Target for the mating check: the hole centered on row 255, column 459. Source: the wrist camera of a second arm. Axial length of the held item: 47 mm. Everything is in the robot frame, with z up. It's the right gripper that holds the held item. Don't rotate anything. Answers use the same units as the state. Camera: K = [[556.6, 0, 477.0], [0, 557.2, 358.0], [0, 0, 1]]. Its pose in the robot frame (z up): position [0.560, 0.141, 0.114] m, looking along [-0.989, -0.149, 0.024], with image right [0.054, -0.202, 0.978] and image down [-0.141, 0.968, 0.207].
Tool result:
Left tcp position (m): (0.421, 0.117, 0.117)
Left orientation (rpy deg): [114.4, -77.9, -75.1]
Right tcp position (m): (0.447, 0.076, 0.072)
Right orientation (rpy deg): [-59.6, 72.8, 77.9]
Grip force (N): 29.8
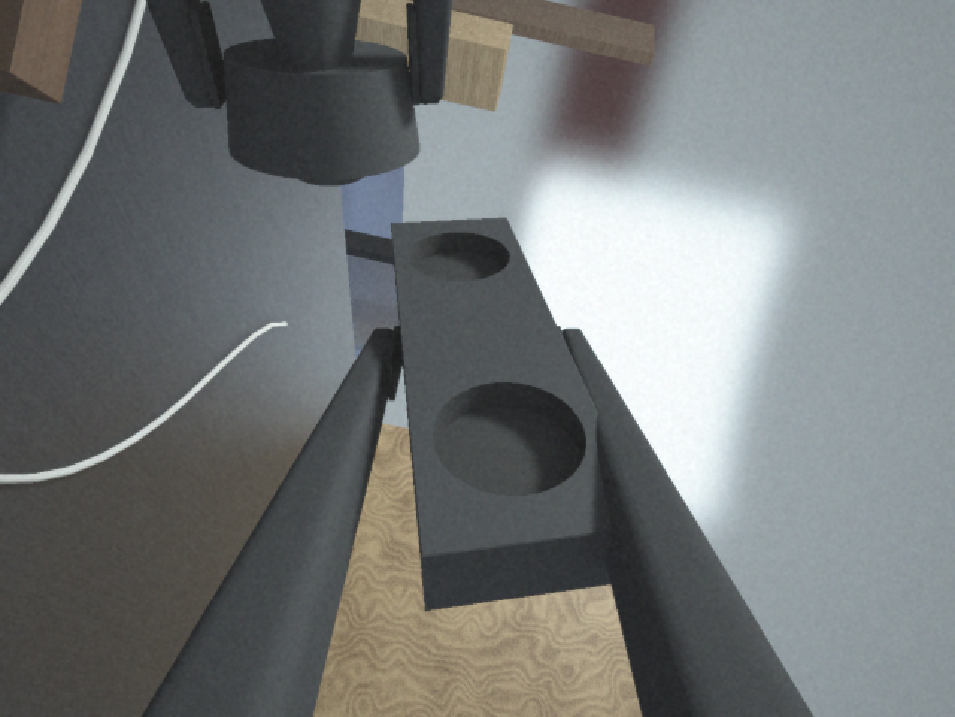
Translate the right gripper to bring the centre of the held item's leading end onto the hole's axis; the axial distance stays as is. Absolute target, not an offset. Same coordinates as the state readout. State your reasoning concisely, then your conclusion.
Now at (0.447, 0.076, 0.072)
Move by (-0.001, -0.008, 0.030)
x: 0.447 - 0.001 = 0.446
y: 0.076 - 0.008 = 0.068
z: 0.072 + 0.030 = 0.102
Answer: (0.446, 0.068, 0.102)
